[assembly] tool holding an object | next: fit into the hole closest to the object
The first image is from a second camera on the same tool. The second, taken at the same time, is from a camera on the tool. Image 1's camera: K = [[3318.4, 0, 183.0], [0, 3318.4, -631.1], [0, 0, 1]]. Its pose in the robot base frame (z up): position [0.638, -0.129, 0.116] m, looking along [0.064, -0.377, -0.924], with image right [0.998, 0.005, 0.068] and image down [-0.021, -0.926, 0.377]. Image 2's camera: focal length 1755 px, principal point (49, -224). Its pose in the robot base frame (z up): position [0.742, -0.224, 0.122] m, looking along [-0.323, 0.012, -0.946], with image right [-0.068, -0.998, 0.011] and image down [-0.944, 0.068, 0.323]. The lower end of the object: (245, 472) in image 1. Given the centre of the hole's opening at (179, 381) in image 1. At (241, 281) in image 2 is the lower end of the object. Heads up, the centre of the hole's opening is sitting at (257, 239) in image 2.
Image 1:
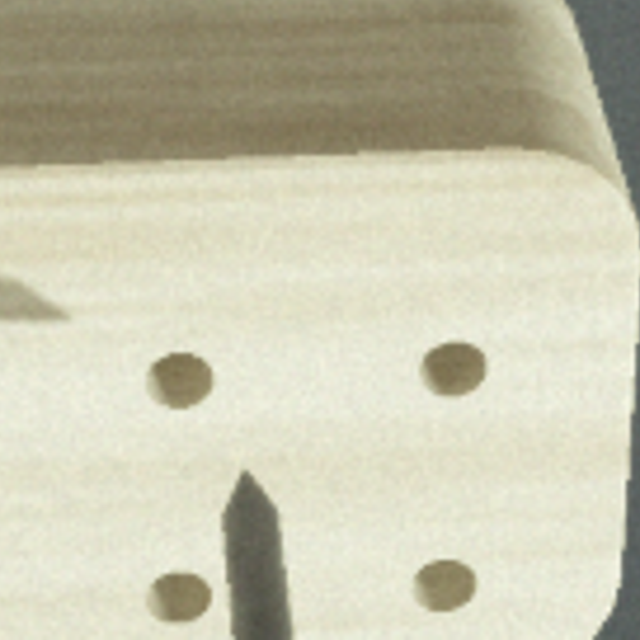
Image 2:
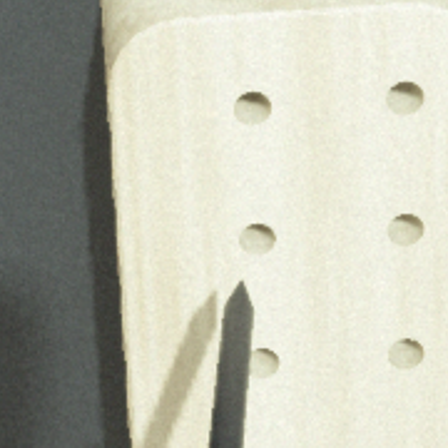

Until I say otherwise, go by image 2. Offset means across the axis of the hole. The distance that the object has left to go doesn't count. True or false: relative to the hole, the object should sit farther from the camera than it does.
True
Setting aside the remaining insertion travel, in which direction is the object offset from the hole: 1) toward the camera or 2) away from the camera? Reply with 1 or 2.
1
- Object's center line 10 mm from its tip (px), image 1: (258, 593)
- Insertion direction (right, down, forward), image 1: [-0.07, -0.38, 0.92]
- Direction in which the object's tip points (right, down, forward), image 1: [-0.04, -0.21, 0.98]
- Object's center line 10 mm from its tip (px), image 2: (234, 357)
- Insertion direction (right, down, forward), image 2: [-0.01, -0.32, 0.95]
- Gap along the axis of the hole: 9.8 mm
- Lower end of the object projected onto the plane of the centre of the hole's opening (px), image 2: (229, 218)
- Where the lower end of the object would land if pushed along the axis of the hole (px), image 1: (228, 338)
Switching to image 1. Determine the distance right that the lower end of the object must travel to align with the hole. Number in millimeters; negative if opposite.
-2.7
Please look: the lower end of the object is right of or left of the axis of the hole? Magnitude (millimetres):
2.7 mm right
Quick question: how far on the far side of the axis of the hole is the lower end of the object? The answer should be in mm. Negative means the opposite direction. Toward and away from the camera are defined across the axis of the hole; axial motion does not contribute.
-2.2
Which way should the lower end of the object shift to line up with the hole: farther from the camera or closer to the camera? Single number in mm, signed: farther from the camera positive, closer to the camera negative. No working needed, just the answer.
2.2
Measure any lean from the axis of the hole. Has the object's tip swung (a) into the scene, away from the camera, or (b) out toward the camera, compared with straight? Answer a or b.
a
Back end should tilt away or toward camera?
away
